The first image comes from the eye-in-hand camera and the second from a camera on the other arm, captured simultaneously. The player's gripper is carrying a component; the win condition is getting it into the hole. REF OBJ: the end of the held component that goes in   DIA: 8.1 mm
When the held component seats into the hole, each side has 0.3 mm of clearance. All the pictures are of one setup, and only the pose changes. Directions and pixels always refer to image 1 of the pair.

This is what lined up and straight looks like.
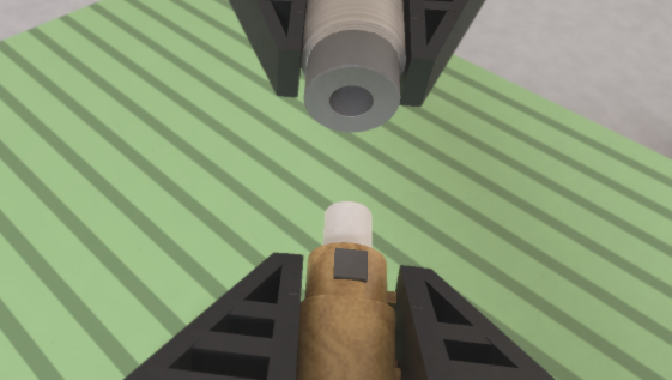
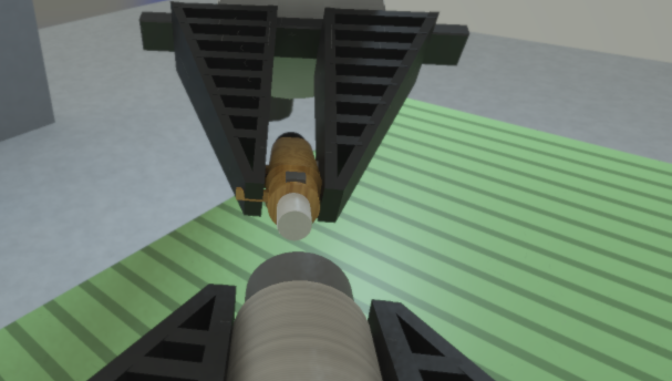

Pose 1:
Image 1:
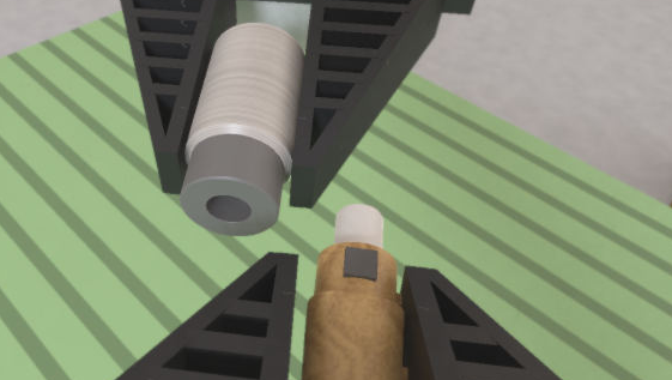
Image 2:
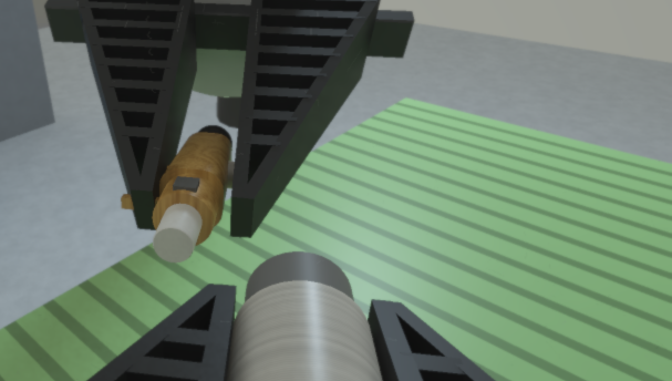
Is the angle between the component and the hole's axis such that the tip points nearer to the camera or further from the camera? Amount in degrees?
Further, 2 degrees

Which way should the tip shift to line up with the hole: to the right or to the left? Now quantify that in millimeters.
Left, 24 mm

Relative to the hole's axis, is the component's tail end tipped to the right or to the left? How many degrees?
Left, 2 degrees

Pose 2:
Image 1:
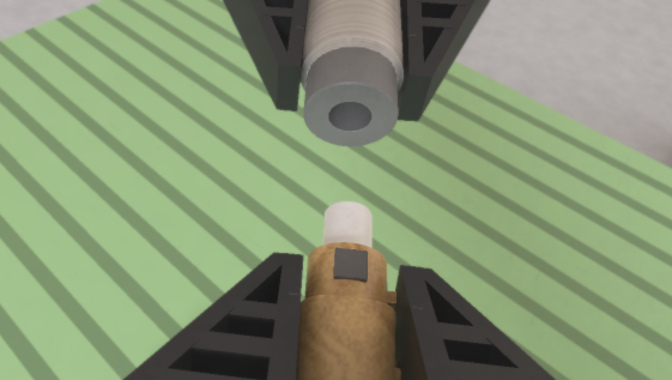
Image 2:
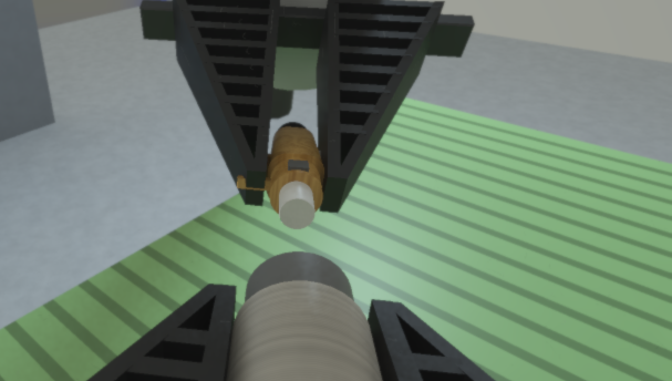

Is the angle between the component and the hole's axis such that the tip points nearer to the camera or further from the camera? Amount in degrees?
0 degrees

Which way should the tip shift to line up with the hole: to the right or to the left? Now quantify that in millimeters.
0 mm

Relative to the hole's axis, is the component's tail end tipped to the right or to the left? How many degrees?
0 degrees
